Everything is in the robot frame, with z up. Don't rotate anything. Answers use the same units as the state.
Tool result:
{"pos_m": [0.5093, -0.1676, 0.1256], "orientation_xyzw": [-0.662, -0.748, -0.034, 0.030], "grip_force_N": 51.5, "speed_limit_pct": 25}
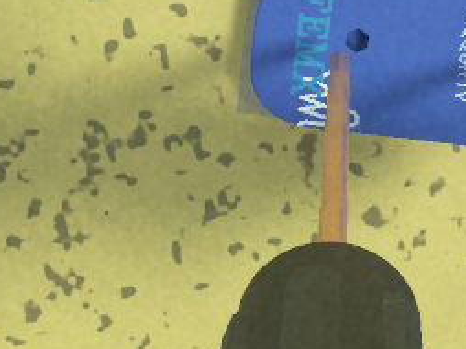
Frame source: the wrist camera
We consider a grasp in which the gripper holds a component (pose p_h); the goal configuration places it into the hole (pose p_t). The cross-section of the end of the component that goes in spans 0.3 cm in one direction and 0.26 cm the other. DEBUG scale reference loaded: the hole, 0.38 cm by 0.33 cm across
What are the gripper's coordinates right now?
[0.5093, -0.1676, 0.1256]
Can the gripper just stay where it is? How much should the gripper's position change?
[0.0000, 0.0000, 0.0000]
